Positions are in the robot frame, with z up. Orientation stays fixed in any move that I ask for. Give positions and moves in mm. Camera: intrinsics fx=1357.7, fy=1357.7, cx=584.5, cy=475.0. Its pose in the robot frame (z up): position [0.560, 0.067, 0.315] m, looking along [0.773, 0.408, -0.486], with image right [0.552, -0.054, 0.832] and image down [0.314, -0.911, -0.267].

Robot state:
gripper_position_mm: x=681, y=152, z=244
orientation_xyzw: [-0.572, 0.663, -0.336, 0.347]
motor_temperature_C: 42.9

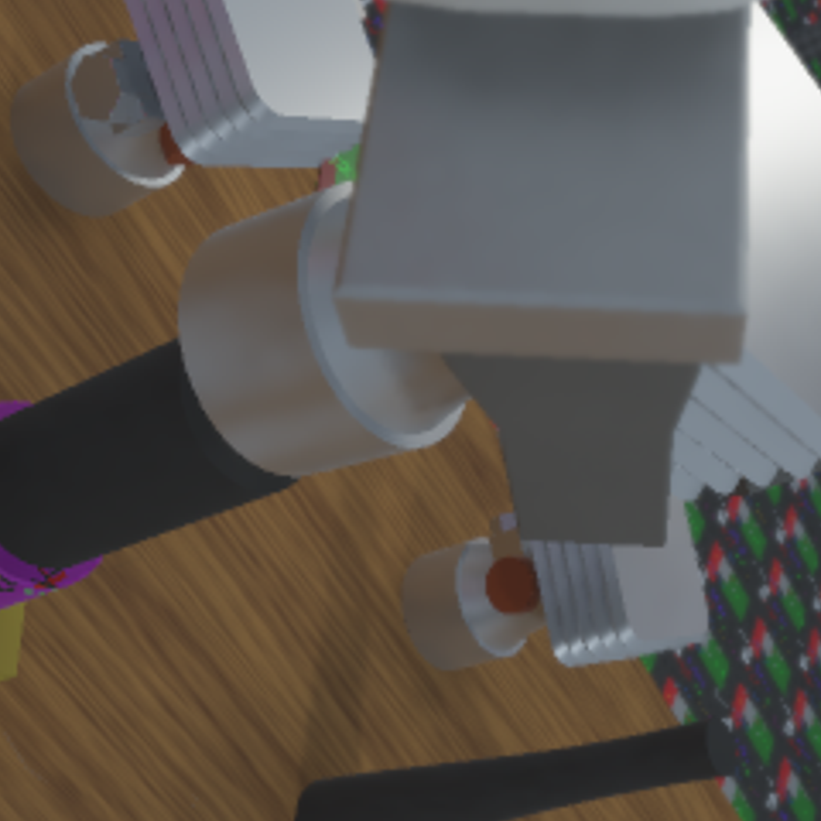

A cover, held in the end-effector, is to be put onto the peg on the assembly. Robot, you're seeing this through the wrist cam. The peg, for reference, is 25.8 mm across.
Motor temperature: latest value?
42.9 C

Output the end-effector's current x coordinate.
681
